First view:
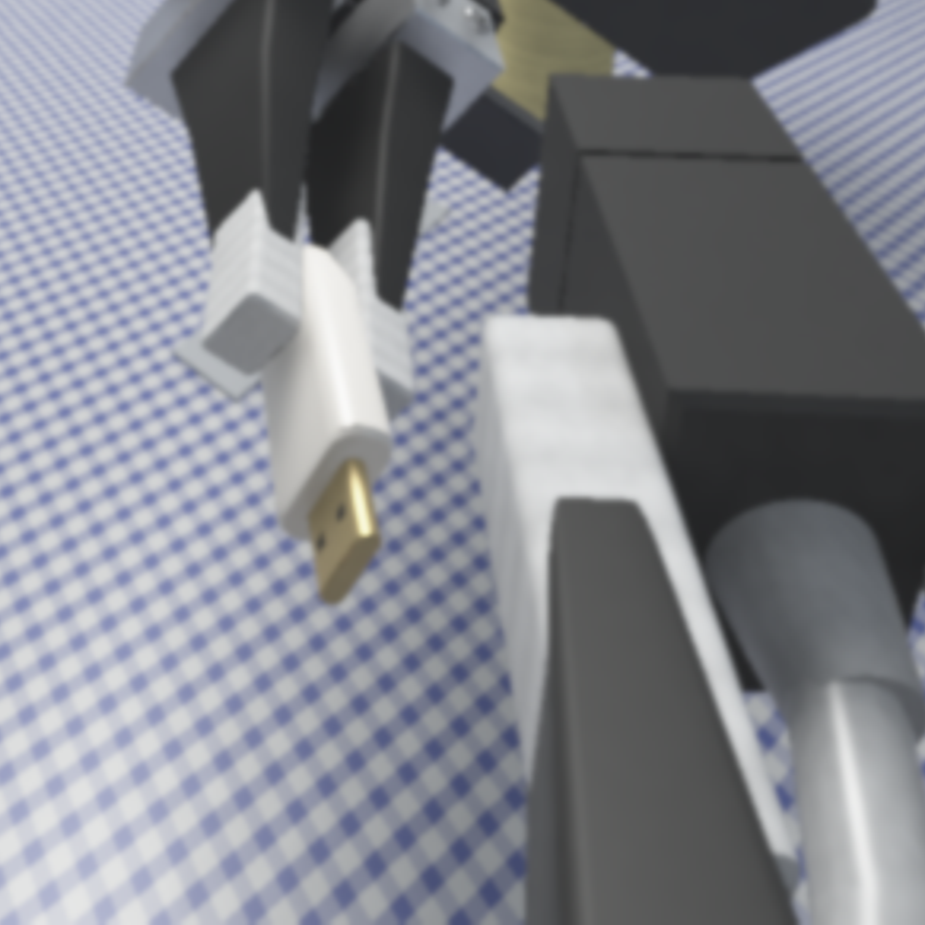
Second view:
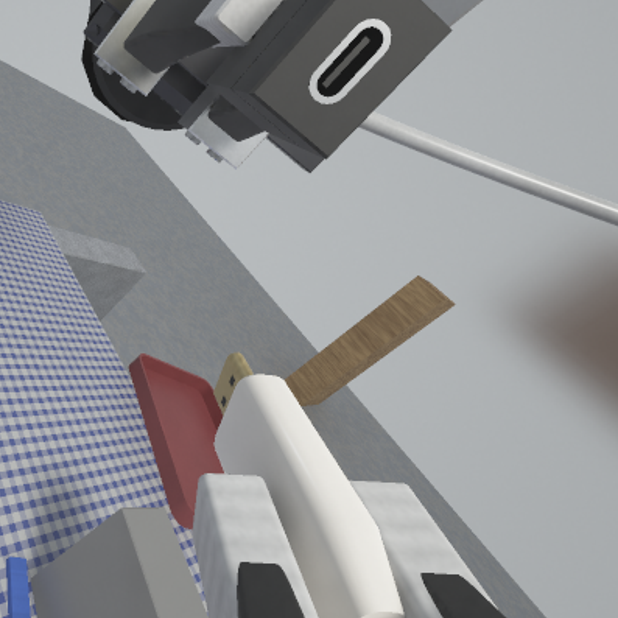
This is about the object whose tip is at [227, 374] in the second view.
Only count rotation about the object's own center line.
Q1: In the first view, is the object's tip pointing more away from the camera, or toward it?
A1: Toward

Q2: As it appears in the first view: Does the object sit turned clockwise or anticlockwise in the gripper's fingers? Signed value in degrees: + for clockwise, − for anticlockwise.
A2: -10

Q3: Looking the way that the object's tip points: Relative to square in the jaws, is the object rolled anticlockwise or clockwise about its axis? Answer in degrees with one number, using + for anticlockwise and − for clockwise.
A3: -10

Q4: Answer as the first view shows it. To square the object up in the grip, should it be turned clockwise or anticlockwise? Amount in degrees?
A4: Clockwise, 10°

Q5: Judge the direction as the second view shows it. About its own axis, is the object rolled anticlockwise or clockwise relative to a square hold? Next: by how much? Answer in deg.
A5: Clockwise, 10°
